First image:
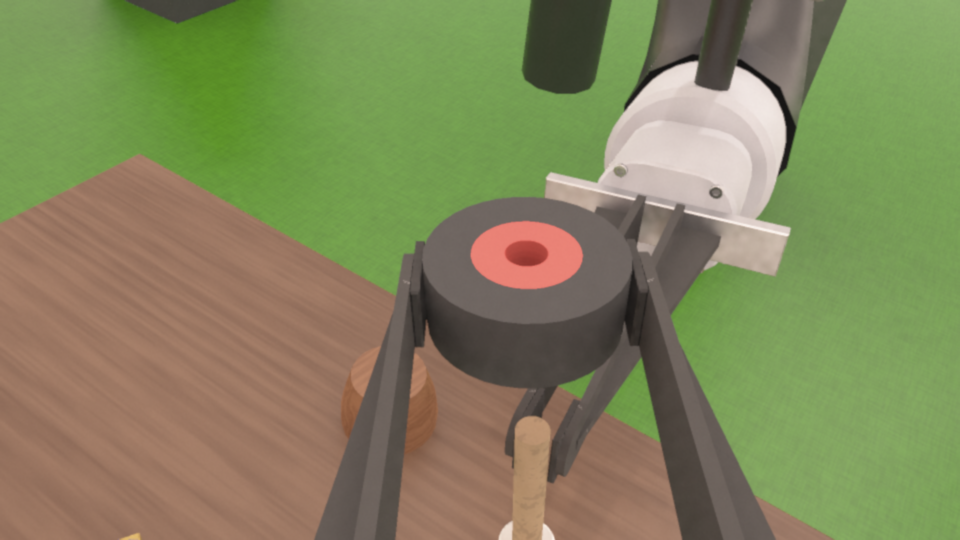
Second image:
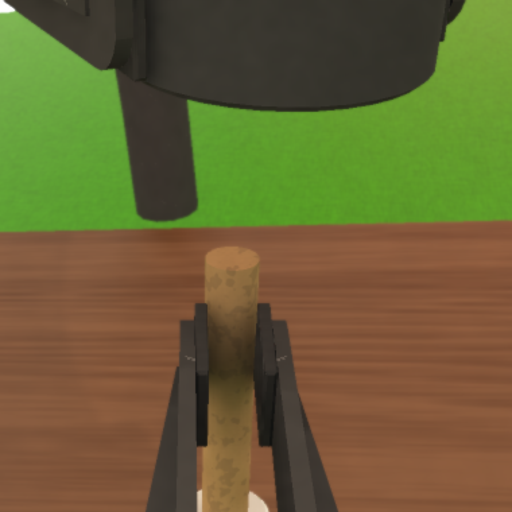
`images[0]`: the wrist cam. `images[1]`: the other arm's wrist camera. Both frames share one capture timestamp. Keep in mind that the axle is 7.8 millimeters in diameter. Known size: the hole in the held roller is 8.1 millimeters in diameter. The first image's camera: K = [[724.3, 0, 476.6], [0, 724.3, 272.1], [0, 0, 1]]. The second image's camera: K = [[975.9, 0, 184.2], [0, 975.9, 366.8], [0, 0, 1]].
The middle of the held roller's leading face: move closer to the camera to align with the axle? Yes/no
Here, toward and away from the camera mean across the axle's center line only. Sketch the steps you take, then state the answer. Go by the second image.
The second image: leading end at (274, 59), axle at (232, 258)
The first image: leading end at (524, 318), axle at (532, 430)
Let g be the gap along the axis, d the offset away from the second image's camera, and s the offset to the right in the second image
s ≈ 4.6 mm
In the second image it looks 24.3 mm out along the axis: 0.9 g + 0.44 d - 0.01 s = 24.3
In the first image it looks 21.5 mm out along the axis: 0.61 g - 0.73 d + 0.32 s = 21.5
Solving: g = 28.7 mm, d = -3.4 mm
=> no
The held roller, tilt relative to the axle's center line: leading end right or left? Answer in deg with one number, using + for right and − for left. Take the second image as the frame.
-1
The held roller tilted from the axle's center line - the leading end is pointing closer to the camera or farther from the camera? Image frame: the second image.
farther
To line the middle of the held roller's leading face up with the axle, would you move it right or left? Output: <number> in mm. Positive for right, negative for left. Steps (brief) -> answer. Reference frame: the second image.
Leading end at (274, 59), axle at (232, 258)
Gap along the axis ≈ 28.8 mm
Pushed straight on, it lands at (264, 270)
Its miss has a component of 32.6 px right
Scale that way ≈ 7.14 px/mm
Offset = 32.6 / 7.14 = 4.6 mm
=> -4.6
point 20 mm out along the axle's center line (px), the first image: (535, 368)
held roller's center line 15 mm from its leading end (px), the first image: (526, 259)
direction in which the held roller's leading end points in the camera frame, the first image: [0.02, 0.78, 0.62]
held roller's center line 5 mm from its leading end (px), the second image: (277, 18)
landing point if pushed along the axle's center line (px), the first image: (521, 411)
